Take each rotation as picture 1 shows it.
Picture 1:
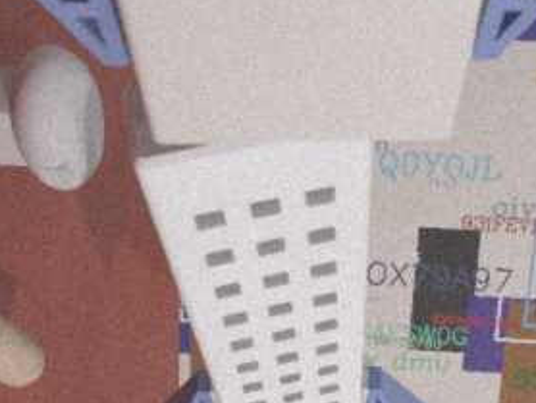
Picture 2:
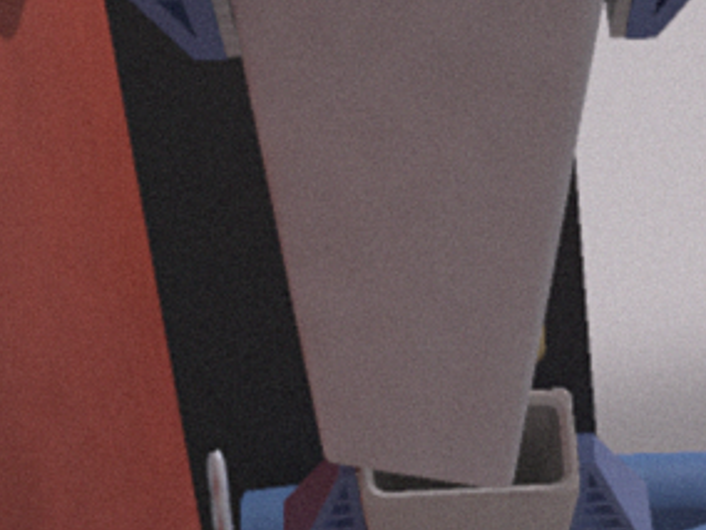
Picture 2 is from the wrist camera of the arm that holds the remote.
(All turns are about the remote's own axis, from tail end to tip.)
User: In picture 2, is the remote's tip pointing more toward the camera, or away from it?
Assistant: away
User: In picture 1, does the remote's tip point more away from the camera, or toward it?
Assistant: toward
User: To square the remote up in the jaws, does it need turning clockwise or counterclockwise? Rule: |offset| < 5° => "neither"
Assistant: clockwise
